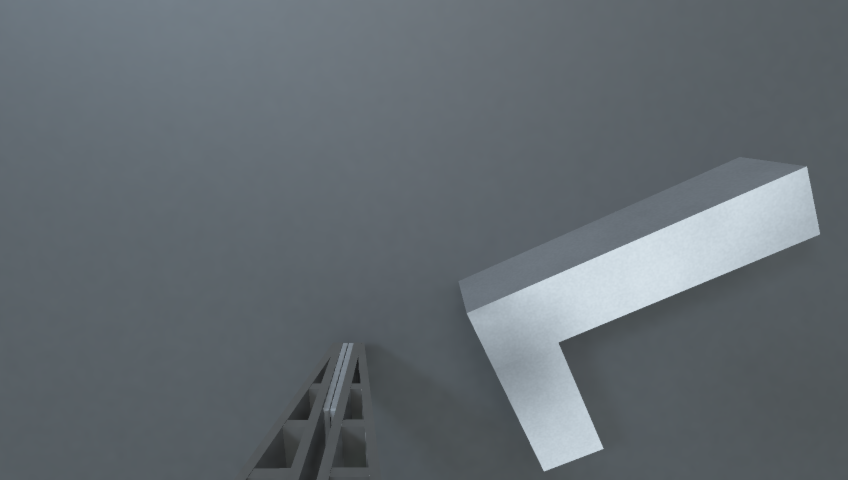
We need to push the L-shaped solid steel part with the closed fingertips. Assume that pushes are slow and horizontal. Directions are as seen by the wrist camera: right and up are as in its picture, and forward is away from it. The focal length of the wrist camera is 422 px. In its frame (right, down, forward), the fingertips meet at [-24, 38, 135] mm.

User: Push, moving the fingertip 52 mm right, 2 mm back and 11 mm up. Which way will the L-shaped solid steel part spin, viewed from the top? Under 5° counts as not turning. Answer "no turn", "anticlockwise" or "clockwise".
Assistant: no turn
